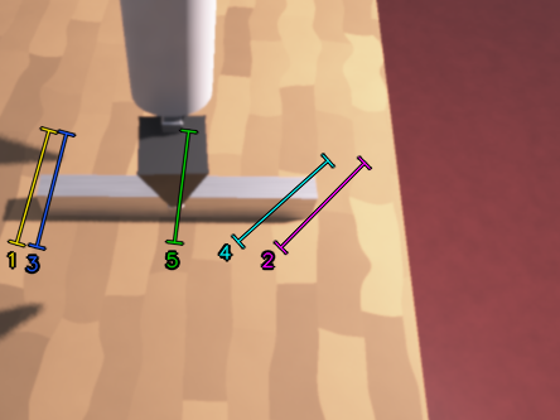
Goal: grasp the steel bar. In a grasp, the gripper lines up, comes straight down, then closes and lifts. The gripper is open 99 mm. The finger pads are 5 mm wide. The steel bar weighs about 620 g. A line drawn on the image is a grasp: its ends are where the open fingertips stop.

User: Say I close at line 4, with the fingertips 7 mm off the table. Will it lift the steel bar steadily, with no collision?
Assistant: No
